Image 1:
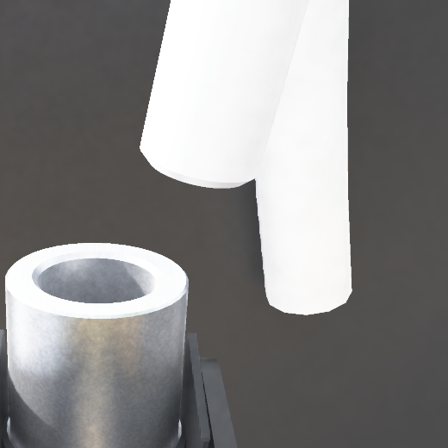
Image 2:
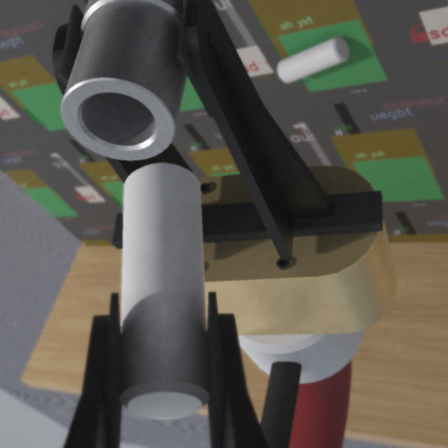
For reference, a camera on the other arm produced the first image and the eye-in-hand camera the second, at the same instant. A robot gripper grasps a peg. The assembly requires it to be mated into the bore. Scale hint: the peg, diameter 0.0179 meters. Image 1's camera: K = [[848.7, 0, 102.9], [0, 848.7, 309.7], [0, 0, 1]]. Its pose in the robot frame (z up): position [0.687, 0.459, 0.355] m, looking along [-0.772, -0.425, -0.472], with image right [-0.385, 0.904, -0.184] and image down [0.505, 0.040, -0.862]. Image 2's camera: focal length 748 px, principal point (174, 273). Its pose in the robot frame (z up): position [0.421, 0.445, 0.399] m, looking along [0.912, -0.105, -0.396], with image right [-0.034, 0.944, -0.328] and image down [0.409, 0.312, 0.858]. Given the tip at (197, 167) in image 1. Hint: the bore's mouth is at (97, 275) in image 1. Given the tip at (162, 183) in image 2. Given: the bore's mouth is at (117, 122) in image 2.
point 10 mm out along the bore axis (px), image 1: (98, 216)
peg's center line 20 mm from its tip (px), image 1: (231, 31)
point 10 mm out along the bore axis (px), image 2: (109, 152)
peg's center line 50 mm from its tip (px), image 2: (164, 380)
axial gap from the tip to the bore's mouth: 18.9 mm
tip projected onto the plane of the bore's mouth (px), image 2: (174, 123)
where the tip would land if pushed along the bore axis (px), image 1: (188, 284)

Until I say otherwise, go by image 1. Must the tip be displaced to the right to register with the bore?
no

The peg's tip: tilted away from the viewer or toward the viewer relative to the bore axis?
away

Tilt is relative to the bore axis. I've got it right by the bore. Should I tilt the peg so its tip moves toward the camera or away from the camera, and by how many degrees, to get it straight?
Tip toward the camera, 3.4°

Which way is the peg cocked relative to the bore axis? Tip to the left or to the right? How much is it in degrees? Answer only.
left, 9.5 deg

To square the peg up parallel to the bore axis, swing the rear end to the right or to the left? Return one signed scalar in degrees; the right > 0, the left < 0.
-9.5

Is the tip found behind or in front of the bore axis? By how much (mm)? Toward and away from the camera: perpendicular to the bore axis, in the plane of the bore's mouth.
in front, 2.0 mm

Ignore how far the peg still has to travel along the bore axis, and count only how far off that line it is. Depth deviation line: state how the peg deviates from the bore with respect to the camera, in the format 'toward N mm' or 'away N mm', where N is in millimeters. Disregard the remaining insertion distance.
toward 2.0 mm
